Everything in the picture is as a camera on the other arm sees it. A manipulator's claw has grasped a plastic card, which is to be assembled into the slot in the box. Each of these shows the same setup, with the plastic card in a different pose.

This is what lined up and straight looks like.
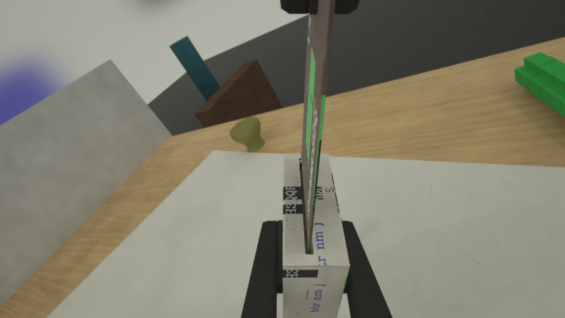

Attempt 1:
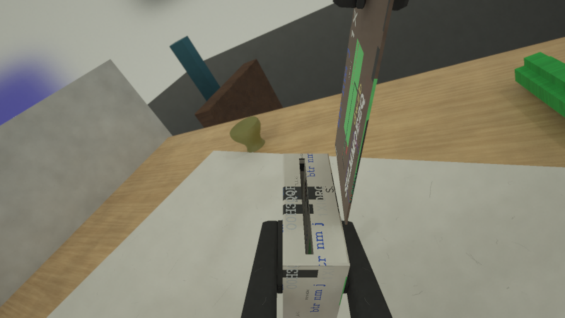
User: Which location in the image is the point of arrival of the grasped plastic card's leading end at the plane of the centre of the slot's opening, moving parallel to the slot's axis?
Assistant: (340, 179)

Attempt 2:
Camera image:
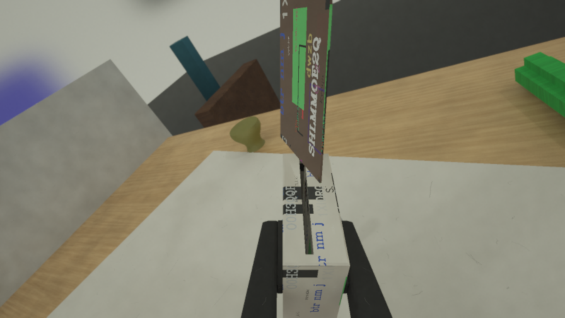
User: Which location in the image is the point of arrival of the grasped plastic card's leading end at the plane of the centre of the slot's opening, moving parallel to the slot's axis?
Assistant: (296, 171)

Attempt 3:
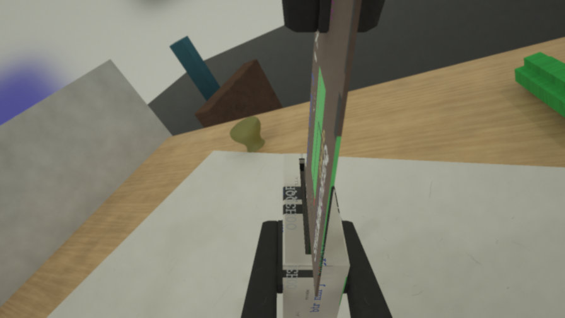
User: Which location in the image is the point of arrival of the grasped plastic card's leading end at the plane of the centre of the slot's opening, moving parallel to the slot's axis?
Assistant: (310, 231)

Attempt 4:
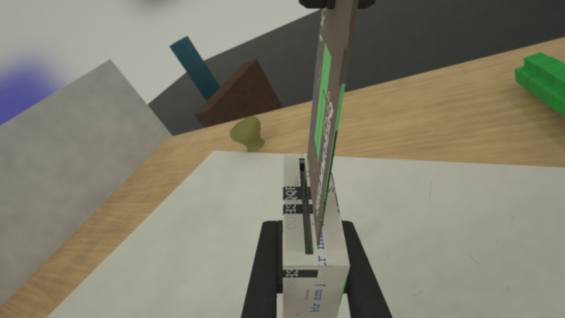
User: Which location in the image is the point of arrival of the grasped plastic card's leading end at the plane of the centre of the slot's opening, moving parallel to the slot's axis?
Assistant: (311, 198)

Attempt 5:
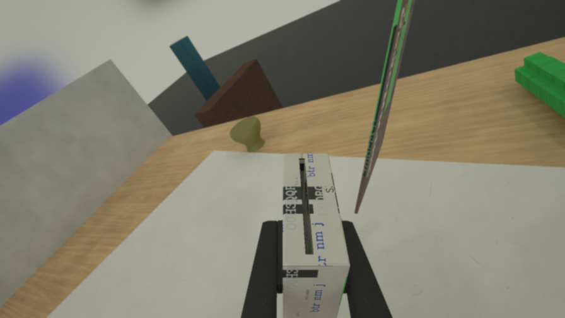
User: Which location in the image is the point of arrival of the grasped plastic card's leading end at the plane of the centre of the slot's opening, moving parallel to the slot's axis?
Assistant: (359, 219)

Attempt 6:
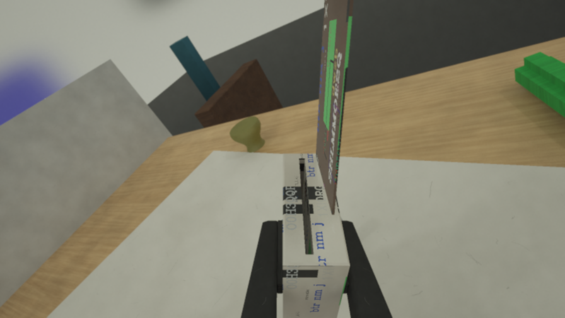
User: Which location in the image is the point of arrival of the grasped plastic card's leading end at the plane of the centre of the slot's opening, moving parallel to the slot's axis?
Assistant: (321, 194)

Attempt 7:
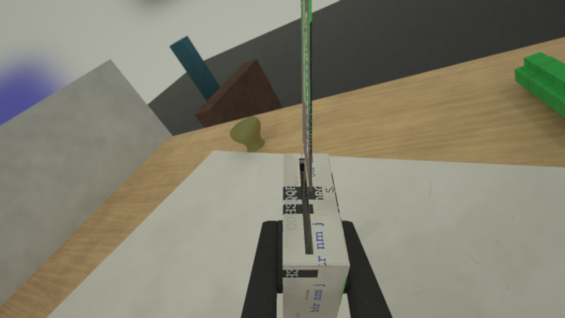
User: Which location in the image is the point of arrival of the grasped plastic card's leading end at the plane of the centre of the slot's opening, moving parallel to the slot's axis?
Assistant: (304, 197)
